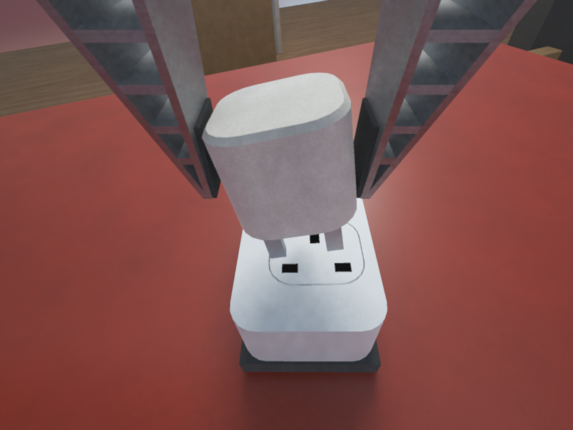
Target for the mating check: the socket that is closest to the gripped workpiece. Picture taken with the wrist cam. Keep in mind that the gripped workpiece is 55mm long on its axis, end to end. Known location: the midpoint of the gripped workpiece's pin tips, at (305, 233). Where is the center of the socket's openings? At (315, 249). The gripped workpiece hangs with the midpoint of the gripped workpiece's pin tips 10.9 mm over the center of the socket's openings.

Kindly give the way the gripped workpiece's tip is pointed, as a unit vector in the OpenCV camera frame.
[0.21, 0.73, 0.65]
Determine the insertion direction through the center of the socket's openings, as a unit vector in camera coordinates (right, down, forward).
[0.07, 0.69, 0.72]
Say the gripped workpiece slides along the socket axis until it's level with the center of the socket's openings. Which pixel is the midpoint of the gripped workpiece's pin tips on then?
(306, 249)
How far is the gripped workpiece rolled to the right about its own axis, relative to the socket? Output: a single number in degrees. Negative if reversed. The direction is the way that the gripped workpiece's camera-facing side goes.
1
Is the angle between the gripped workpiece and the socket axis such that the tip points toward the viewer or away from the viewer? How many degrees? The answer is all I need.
Toward, 4°
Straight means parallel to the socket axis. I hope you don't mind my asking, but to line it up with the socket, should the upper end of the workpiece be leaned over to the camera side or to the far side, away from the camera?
Camera side
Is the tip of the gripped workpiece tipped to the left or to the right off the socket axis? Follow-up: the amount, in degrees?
Right, 8°
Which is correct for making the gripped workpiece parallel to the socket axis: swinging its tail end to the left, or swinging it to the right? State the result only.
Right
